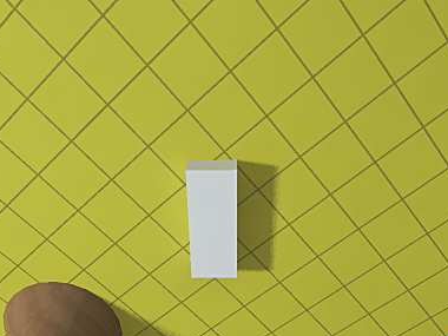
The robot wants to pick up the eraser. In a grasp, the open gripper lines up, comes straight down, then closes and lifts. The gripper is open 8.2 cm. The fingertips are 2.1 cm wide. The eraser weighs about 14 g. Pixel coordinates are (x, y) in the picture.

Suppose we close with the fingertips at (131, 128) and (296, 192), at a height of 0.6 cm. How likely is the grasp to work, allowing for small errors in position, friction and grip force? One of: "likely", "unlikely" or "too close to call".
too close to call
